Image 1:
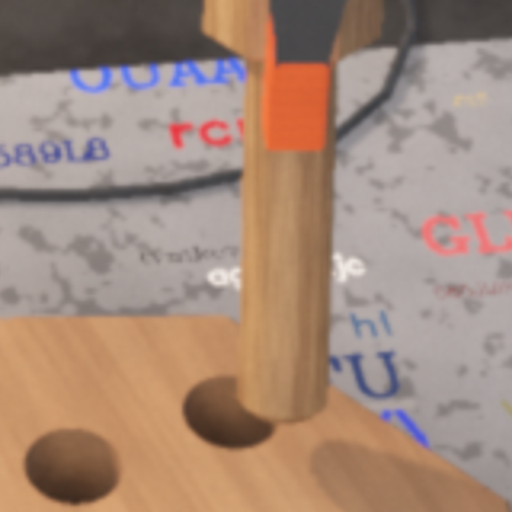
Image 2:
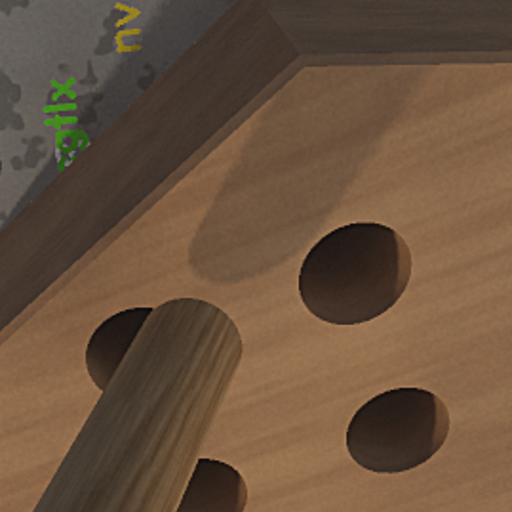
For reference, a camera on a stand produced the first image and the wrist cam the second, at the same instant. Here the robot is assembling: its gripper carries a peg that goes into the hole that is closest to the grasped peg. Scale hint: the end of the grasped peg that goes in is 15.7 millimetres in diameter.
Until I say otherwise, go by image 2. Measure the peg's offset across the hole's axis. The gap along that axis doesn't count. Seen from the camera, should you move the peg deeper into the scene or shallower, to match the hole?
Deeper
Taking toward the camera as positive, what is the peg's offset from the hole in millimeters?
5.4 mm
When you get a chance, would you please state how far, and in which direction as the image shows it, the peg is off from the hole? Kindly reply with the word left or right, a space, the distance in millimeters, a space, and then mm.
right 8.9 mm
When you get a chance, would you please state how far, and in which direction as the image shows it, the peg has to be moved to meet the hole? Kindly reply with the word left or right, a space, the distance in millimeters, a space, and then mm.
left 8.9 mm
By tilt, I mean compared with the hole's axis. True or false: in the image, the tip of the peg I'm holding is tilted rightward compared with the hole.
True
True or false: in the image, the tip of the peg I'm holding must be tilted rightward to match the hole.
False
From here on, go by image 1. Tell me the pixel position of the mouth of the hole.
(231, 412)
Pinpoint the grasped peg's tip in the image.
(282, 408)
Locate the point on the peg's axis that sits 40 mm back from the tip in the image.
(288, 198)
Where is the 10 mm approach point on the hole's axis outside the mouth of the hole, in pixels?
(235, 374)
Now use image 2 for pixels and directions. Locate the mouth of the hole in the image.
(139, 355)
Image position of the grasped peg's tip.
(193, 339)
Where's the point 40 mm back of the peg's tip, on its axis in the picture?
(118, 486)
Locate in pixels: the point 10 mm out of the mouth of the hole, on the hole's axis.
(145, 387)
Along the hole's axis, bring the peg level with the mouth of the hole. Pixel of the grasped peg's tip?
(185, 312)
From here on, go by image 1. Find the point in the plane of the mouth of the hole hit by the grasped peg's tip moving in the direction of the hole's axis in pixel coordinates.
(278, 441)
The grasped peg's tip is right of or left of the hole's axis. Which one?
right
